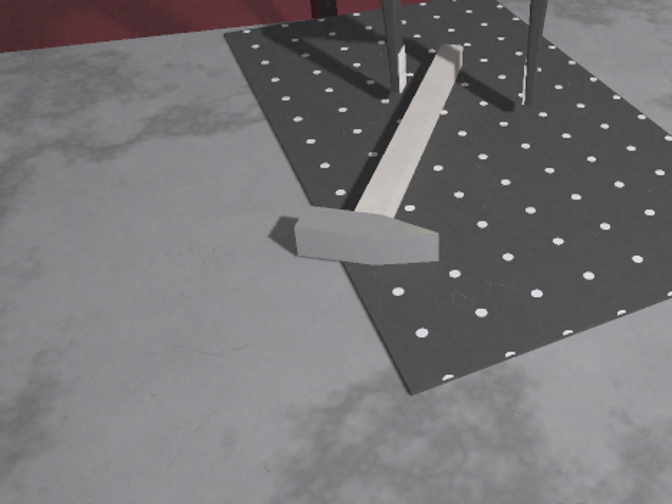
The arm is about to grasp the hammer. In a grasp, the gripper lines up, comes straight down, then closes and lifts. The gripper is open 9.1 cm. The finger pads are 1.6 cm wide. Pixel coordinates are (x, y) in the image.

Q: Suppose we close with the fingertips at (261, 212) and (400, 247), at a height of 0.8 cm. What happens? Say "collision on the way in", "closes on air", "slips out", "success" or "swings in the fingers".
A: collision on the way in
